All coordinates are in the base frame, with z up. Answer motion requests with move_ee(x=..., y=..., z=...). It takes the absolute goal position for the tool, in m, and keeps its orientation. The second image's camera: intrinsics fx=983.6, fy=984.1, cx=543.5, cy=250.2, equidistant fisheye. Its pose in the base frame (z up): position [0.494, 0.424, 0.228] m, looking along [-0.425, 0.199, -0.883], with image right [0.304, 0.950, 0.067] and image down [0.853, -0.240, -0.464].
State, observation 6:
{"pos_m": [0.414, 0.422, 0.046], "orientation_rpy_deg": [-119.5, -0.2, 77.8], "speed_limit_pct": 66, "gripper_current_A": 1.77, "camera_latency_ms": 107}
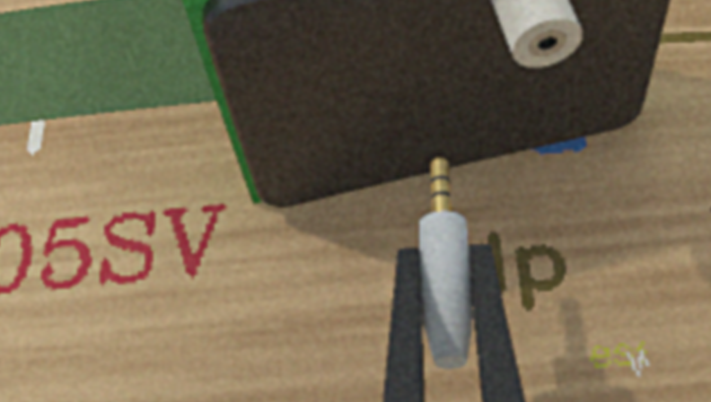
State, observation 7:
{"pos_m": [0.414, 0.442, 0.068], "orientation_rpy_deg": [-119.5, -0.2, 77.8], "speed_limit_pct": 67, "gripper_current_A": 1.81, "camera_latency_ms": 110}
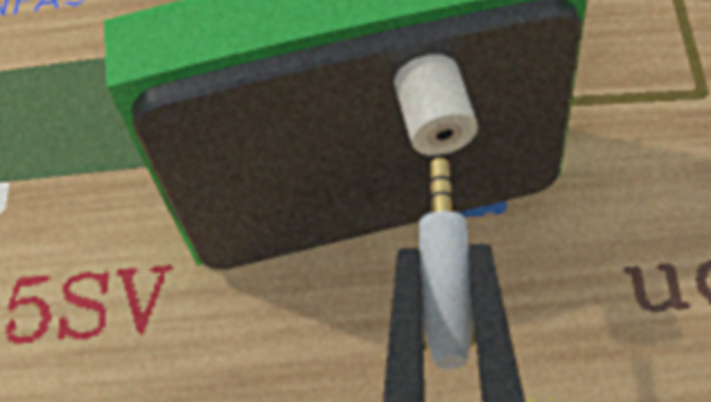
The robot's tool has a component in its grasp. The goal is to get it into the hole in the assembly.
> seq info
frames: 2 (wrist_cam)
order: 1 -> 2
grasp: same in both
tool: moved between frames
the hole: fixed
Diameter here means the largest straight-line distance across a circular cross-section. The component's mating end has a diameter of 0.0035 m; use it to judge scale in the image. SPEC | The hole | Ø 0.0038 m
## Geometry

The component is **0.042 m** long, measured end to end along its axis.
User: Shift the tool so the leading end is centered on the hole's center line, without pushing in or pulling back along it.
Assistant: move_ee(x=0.414, y=0.444, z=0.069)
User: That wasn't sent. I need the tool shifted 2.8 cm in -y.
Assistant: move_ee(x=0.414, y=0.414, z=0.068)
